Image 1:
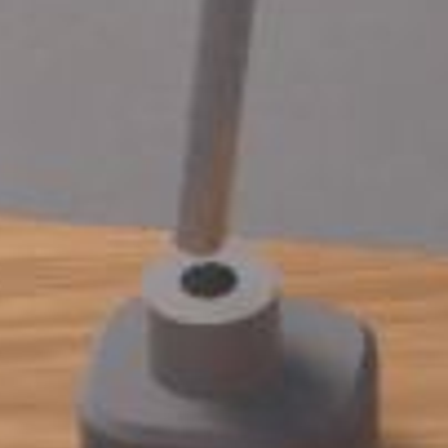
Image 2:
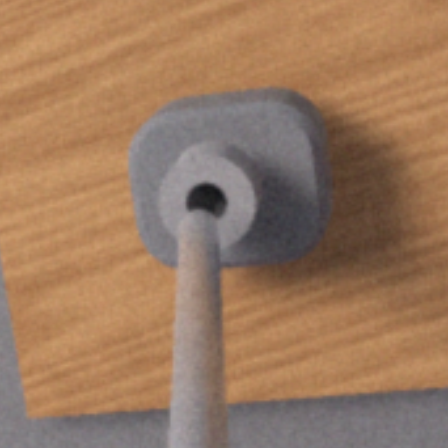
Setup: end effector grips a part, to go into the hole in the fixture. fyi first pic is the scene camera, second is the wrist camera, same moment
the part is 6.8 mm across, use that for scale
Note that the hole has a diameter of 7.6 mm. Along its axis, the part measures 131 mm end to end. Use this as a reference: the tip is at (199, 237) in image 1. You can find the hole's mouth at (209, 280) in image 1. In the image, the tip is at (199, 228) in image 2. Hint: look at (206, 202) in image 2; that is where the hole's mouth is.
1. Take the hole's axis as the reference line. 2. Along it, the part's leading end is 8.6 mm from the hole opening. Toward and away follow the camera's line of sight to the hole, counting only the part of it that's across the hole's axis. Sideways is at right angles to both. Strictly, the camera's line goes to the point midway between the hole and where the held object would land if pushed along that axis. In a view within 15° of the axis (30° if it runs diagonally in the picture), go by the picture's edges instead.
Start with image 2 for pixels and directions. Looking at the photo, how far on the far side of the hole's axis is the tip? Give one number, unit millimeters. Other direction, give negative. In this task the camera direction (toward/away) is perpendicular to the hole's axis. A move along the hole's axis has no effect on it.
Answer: 2
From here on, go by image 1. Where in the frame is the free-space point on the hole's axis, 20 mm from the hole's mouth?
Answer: (203, 151)
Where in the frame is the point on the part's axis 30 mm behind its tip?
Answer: (221, 49)
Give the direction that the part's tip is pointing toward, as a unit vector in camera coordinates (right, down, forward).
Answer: [-0.08, 0.65, 0.76]
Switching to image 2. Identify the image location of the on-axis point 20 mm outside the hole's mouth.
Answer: (189, 231)
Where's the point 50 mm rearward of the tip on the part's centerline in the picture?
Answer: (199, 337)
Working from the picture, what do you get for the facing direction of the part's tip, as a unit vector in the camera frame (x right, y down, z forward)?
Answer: [0.00, -0.25, 0.97]
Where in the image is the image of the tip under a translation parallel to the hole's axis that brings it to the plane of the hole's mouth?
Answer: (206, 216)
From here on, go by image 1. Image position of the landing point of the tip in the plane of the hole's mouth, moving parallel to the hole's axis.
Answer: (202, 292)
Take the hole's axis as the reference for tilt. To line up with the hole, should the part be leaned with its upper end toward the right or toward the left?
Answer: Its upper end should be leaned toward the left.
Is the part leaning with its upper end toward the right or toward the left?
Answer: Its upper end is leaning toward the right.
